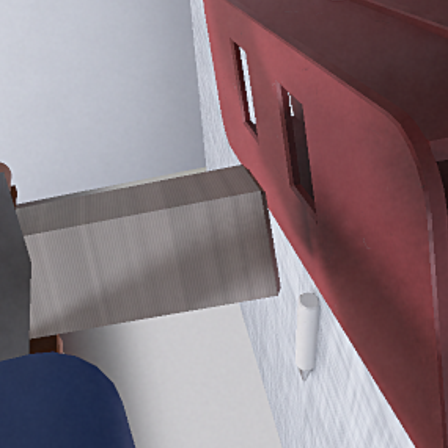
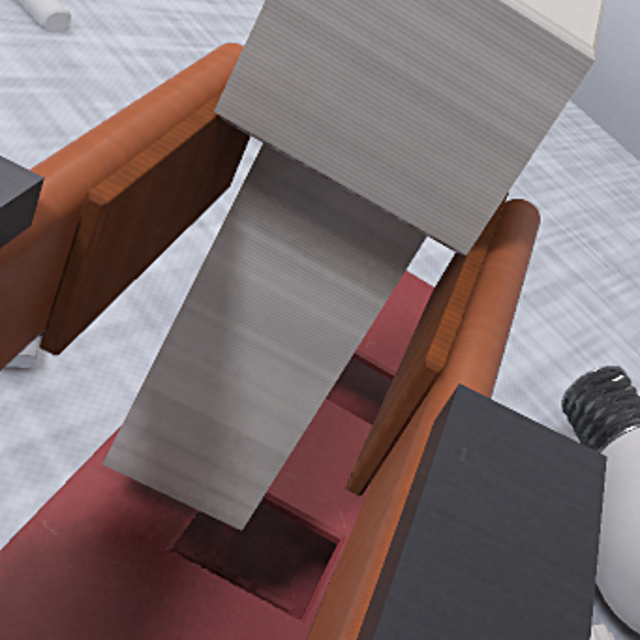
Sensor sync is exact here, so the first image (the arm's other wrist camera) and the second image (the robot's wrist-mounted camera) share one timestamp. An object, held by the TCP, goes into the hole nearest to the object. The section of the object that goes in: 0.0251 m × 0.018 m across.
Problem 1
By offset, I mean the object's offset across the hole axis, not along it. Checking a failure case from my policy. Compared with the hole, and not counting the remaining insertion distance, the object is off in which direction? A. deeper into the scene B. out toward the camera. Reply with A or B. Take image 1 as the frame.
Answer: A

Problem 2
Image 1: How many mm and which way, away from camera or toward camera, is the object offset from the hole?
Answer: 7.8 mm away from the camera.

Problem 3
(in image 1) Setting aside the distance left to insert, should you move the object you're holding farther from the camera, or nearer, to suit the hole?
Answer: Nearer

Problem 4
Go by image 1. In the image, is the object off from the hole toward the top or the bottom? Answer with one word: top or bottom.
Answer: bottom

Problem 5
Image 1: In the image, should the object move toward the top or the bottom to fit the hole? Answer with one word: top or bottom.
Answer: top
